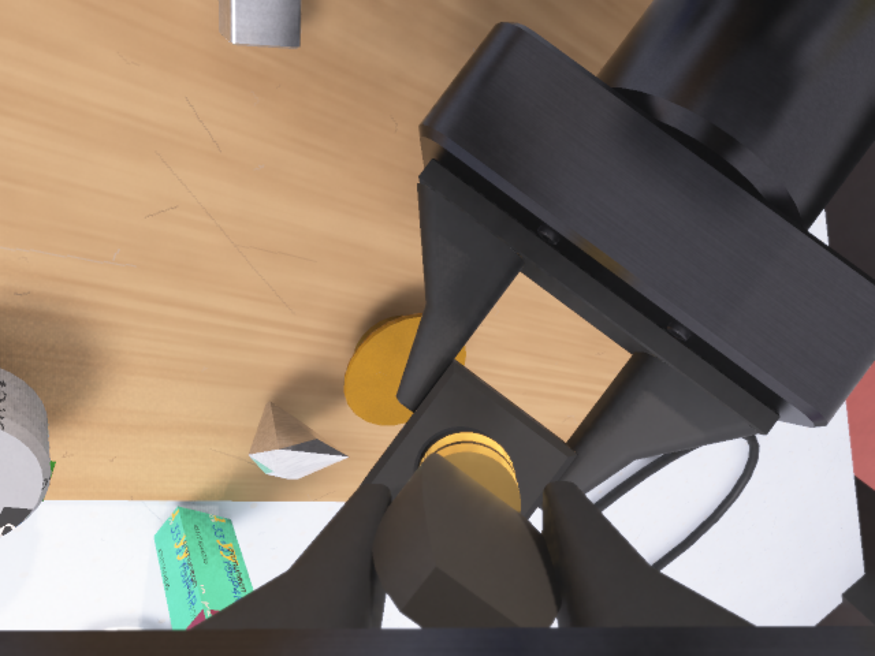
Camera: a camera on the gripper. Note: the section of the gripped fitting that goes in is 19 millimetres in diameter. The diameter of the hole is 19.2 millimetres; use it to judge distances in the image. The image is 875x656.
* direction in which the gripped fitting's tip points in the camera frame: [0.03, -0.11, 0.99]
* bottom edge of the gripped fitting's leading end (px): [466, 522]
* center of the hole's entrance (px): [460, 473]
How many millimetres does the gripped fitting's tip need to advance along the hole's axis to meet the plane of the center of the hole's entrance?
Hard to tell from nearly end-on: probably 10 to 26 mm. A side view would help.
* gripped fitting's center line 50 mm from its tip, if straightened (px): [469, 562]
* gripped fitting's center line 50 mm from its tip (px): [468, 614]
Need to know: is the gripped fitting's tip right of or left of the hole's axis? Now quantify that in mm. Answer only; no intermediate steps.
right, 1 mm
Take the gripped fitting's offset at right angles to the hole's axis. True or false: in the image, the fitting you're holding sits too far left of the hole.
False
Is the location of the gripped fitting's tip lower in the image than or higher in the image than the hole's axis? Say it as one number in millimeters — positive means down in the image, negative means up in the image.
-2
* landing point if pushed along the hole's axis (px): [465, 463]
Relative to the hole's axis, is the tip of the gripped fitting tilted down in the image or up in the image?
up
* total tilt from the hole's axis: 7 degrees
